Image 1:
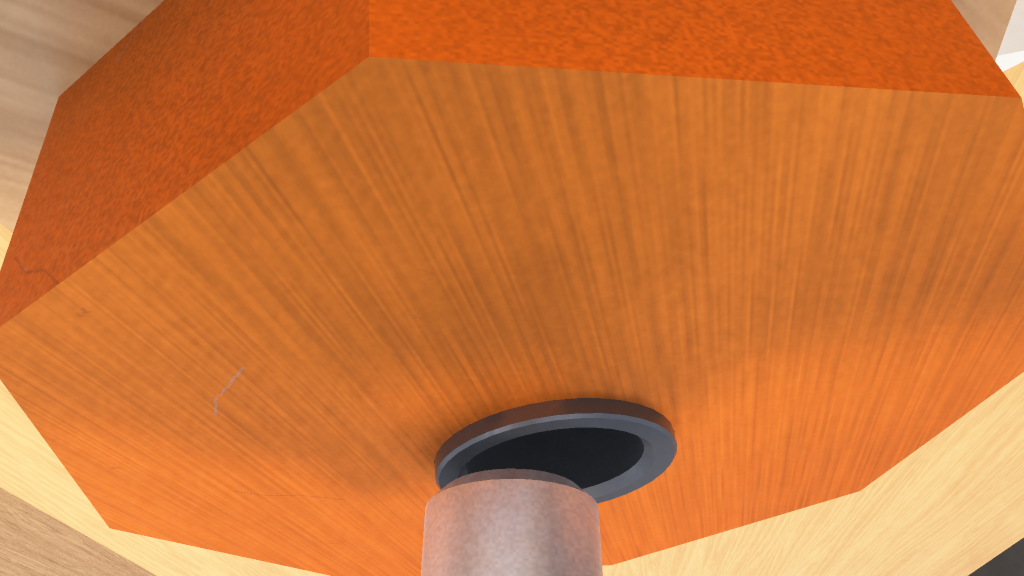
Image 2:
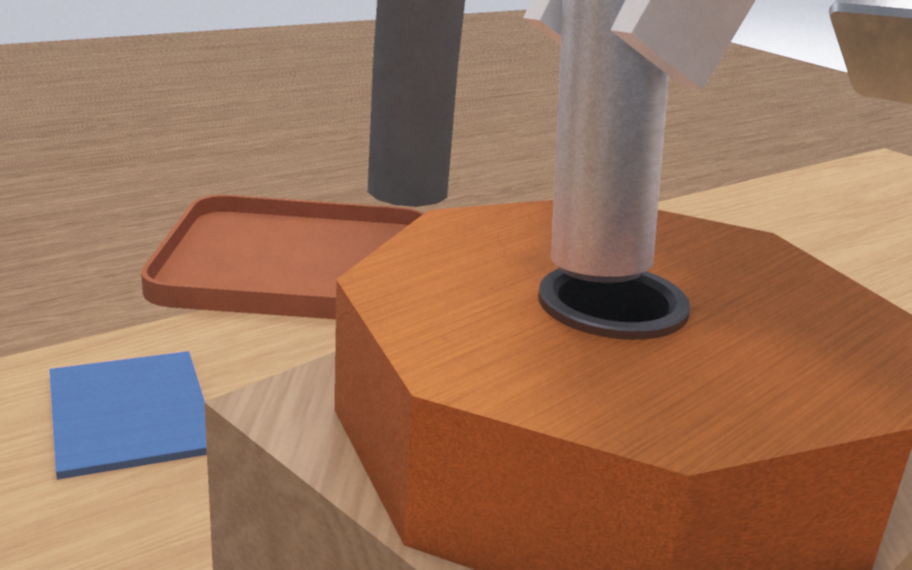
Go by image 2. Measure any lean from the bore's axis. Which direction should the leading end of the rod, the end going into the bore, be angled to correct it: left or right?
left
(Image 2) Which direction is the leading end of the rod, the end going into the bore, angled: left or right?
right
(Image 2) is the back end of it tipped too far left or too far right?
left
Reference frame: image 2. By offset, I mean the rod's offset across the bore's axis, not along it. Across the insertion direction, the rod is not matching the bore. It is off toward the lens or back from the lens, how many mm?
Back from the lens, 5 mm.
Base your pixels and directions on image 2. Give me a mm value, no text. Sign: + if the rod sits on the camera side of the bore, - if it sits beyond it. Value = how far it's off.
-5
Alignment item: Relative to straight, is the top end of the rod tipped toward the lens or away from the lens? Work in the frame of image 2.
The top end is tipped 5° away from the lens.
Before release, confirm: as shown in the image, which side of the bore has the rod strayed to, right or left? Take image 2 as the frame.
Left
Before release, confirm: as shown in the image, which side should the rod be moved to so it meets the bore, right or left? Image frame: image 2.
Right
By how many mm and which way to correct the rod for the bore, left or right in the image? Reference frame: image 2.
3 mm right
